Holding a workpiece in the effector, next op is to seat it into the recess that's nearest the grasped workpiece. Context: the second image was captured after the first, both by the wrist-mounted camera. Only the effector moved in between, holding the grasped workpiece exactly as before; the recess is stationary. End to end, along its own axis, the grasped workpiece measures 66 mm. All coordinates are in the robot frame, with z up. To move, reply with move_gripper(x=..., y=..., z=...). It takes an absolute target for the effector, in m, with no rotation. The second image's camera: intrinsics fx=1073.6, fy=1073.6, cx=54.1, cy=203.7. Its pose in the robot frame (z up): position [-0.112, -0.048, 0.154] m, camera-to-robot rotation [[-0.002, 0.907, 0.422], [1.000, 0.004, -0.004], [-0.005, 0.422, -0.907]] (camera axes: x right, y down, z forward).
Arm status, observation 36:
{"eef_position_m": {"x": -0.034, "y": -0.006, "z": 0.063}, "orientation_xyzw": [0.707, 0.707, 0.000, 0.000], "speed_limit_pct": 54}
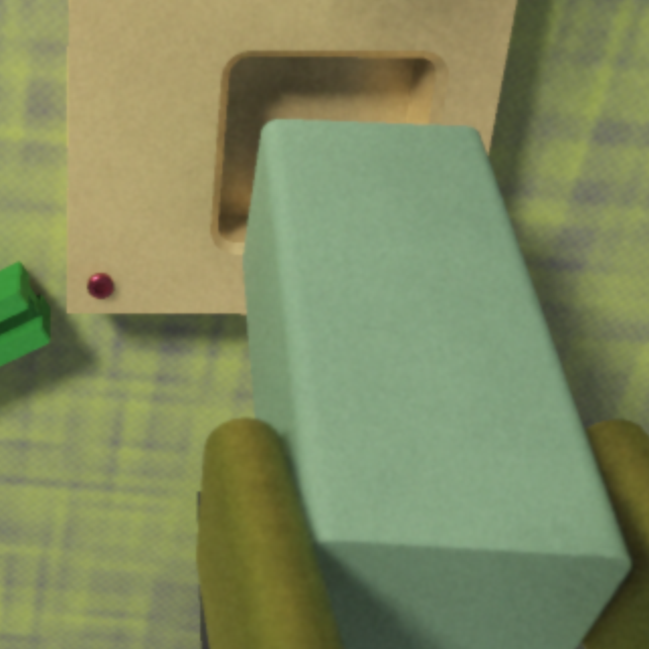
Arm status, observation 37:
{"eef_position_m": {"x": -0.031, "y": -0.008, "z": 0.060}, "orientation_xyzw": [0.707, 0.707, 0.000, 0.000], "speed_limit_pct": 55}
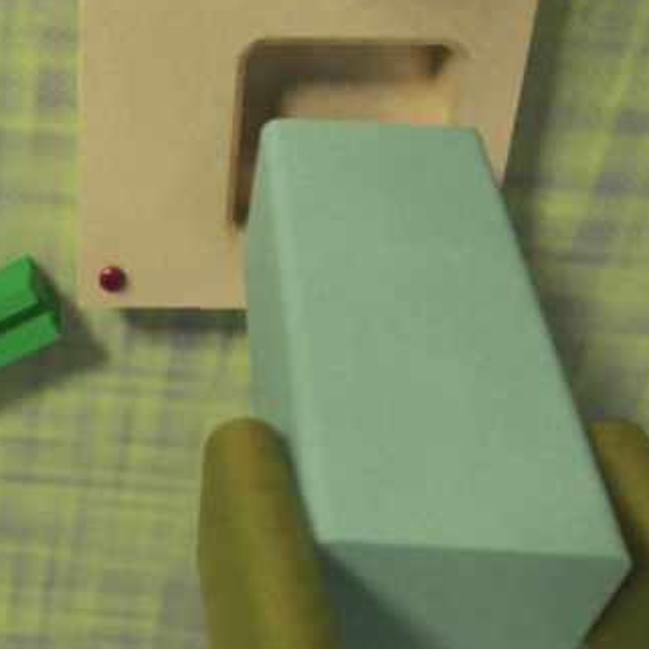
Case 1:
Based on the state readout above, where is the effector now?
{"x": -0.031, "y": -0.008, "z": 0.060}
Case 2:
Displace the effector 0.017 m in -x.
move_gripper(x=-0.048, y=-0.008, z=0.060)
